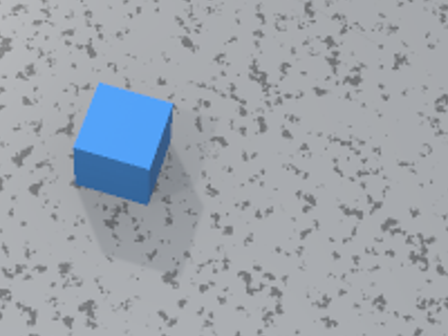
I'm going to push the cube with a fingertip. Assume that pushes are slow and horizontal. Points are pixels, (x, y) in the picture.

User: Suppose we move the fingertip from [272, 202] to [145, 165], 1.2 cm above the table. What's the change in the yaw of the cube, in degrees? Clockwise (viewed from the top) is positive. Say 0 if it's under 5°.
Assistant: 21
